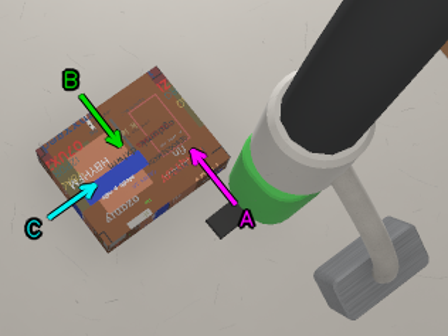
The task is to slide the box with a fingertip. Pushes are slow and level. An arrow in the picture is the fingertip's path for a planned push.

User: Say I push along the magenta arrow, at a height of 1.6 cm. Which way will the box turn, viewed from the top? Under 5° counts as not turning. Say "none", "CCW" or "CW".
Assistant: CCW
